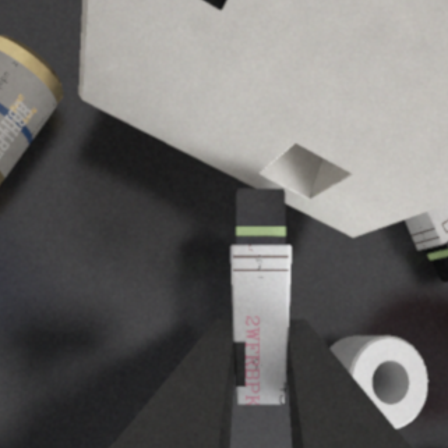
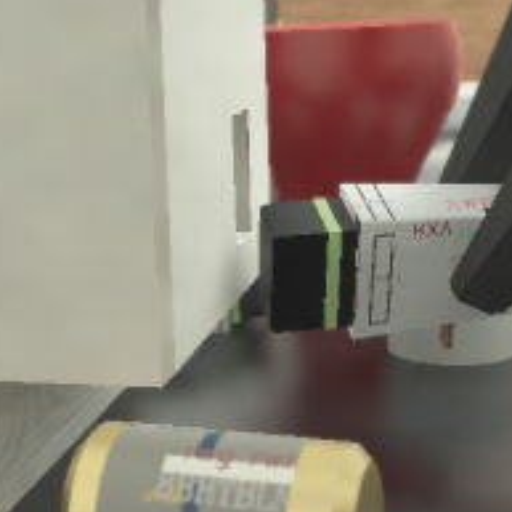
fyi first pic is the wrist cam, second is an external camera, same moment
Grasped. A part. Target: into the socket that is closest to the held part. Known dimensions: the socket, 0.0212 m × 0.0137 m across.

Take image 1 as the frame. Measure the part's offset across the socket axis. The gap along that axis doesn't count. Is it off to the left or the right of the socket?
left

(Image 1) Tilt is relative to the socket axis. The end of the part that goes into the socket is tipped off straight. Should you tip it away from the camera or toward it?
away

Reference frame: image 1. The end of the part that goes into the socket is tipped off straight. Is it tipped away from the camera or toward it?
toward

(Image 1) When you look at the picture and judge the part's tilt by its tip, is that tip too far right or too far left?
The tip is too far left.

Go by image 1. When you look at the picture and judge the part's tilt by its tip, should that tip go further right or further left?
The tip should go further right.

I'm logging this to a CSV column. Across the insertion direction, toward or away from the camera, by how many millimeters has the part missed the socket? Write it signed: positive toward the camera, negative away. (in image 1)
-14
